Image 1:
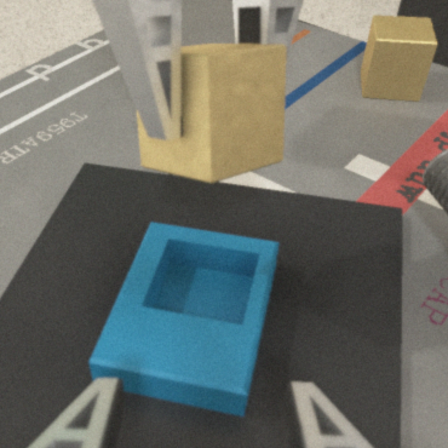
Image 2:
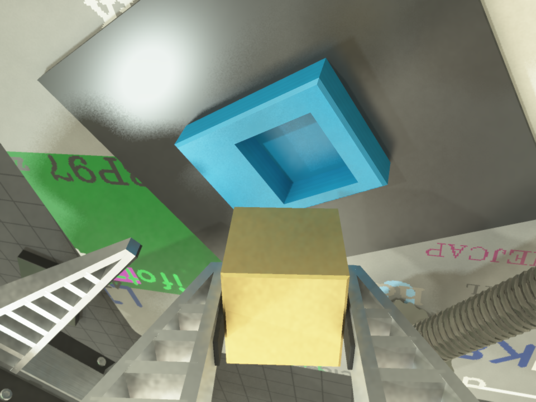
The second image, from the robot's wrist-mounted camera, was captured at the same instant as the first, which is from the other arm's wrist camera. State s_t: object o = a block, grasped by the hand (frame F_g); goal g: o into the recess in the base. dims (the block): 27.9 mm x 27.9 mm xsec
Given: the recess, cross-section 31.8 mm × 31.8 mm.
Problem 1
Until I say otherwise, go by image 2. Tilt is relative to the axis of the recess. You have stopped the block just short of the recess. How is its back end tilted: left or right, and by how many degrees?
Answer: Right, 9°
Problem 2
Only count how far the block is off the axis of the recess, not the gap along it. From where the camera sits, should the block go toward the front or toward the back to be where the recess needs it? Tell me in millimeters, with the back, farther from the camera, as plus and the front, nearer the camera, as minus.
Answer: +4.2 mm
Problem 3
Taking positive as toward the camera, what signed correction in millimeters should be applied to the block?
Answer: -4.2 mm
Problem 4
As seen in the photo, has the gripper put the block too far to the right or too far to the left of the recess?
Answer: It has put it too far to the right.
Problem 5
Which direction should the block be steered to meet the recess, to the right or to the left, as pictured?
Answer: It should be steered to the left.
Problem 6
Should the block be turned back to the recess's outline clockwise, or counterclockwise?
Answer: counterclockwise
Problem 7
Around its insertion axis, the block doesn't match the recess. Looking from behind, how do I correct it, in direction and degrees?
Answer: Counter-clockwise by 33°
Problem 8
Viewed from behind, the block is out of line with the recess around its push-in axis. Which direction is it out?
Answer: Clockwise
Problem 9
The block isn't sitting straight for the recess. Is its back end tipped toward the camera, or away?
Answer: Toward
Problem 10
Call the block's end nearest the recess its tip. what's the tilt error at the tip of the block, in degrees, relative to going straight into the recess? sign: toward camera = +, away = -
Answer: -20°
